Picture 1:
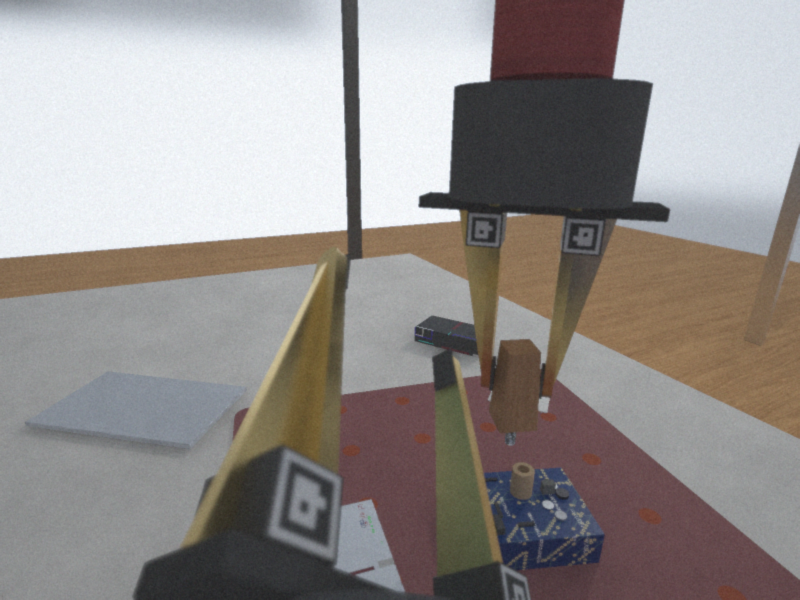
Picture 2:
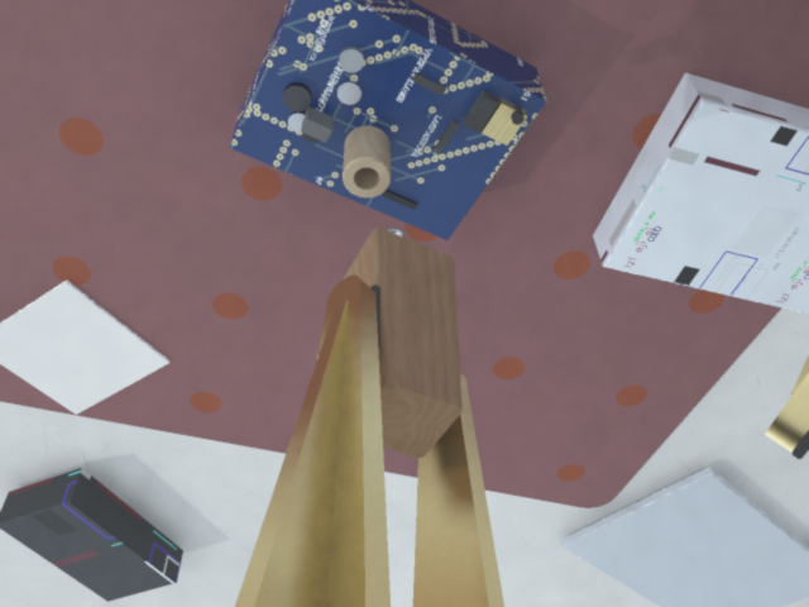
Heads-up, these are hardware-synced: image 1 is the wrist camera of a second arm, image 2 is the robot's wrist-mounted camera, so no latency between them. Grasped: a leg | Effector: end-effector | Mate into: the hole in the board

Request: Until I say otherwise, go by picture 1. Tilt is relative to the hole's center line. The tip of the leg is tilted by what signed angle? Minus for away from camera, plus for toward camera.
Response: -2.1°
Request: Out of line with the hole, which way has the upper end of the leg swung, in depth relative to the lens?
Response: Toward the lens
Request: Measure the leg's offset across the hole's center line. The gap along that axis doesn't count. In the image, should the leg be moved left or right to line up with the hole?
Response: Right
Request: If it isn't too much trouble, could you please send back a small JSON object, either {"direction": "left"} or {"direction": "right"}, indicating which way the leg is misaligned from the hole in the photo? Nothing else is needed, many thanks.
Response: {"direction": "left"}
